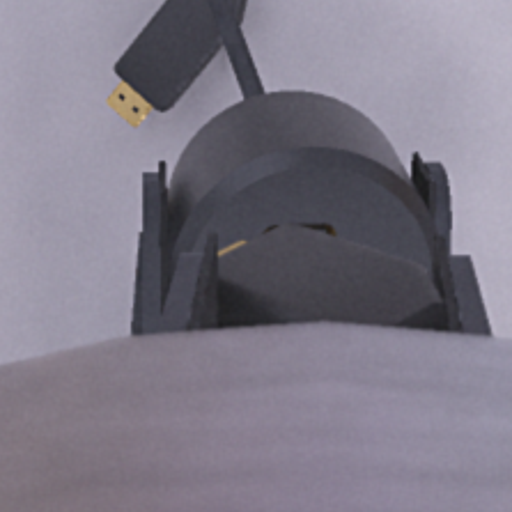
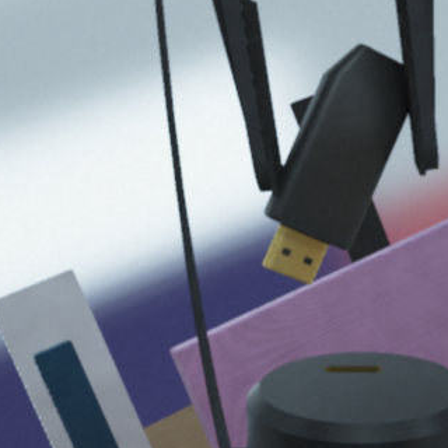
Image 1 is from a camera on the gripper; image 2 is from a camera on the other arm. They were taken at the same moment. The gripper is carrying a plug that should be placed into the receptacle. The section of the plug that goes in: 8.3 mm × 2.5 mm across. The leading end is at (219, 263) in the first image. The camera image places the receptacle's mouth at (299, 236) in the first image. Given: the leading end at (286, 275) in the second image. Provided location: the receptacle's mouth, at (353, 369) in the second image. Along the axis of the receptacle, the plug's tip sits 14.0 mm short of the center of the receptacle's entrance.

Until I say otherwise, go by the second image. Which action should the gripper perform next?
Tilt the plug's back end 24 degrees left and 9 degrees towards the camera, pivoting on its leading end. Roll it 15 degrees clockwise, as seen from its back end. Shift the plug 10 mm right and 3 mm towards the camera. Then guide it straight in.
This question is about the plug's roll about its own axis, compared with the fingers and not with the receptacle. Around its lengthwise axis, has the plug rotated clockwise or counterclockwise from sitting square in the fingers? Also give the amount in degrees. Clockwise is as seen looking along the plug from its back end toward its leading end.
19 degrees counterclockwise
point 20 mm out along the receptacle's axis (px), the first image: (320, 308)
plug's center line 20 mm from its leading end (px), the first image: (314, 302)
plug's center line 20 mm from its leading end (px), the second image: (339, 154)
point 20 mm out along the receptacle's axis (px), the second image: (352, 239)
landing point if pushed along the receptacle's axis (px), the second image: (288, 363)
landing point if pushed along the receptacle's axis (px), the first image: (212, 216)
